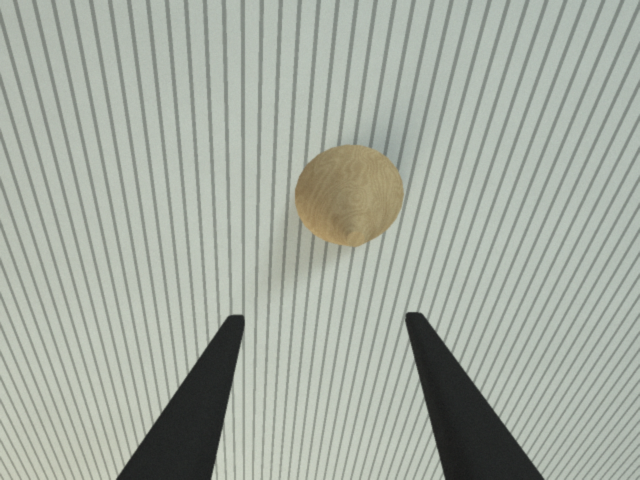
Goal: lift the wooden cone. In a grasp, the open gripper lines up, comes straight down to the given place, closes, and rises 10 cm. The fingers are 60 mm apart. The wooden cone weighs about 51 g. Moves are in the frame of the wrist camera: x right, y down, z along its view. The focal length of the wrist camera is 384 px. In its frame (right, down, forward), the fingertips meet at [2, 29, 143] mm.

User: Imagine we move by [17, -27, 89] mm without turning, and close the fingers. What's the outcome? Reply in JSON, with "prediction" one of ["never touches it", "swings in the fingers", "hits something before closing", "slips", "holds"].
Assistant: {"prediction": "slips"}
